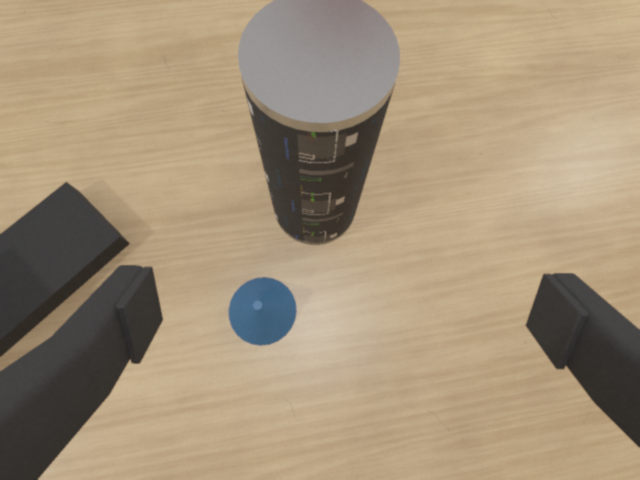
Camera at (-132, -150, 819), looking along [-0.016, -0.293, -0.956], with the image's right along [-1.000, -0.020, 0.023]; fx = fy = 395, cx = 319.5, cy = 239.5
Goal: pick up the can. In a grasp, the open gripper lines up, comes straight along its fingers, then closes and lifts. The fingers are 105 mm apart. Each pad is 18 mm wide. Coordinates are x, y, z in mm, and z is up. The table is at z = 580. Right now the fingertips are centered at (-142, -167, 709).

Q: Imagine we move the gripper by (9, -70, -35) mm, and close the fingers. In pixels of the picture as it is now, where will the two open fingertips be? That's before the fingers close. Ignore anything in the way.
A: (191, 137) and (444, 143)

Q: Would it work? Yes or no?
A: Yes
